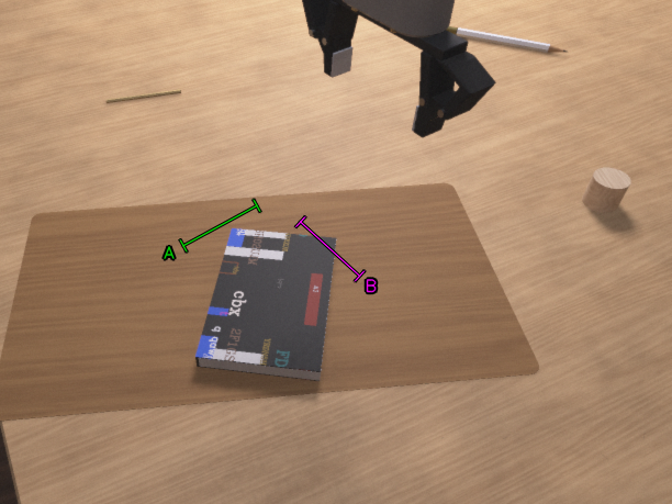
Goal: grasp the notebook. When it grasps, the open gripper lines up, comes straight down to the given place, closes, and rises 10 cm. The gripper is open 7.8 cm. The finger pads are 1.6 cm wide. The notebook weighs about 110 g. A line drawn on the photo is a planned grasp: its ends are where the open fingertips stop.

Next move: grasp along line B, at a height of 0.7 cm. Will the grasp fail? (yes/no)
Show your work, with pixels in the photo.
Open fingertips: (300, 221) and (359, 276)
Way in: clear.
The fingers overlap it by 0.5 cm from their tips.
They meet a corner or a slope.
That's too steep for friction to hold.
Answer: yes
